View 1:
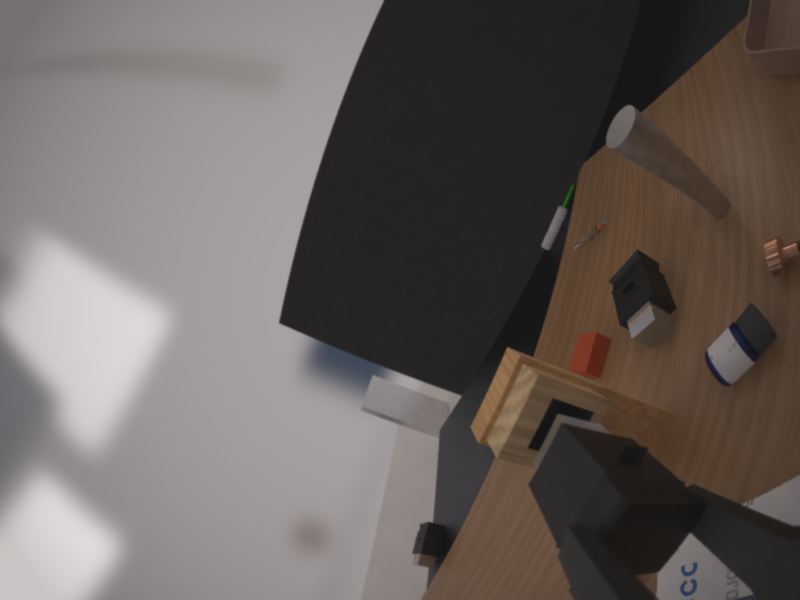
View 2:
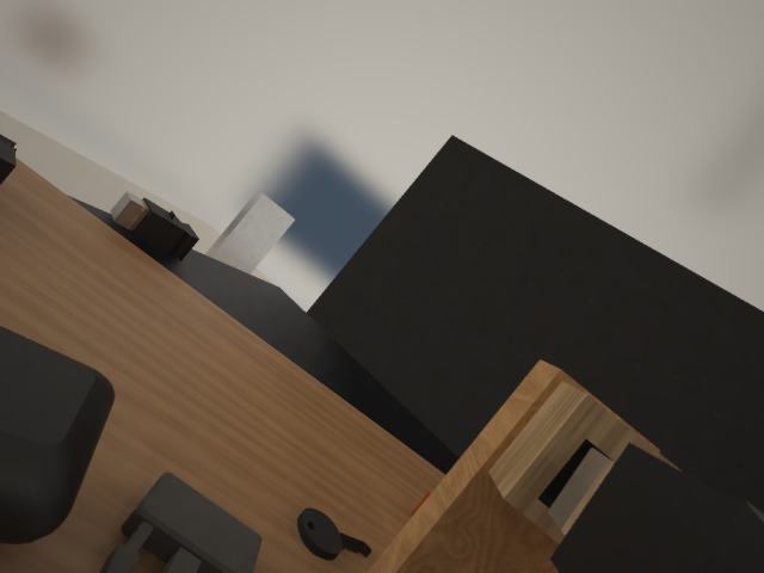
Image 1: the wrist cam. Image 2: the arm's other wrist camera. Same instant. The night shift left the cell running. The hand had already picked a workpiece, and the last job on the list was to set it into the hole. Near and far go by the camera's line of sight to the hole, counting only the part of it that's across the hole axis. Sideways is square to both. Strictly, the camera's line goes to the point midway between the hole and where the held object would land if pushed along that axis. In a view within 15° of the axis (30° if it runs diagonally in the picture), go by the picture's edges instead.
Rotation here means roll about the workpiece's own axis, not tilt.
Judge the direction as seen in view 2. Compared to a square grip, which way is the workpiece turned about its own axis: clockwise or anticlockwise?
clockwise
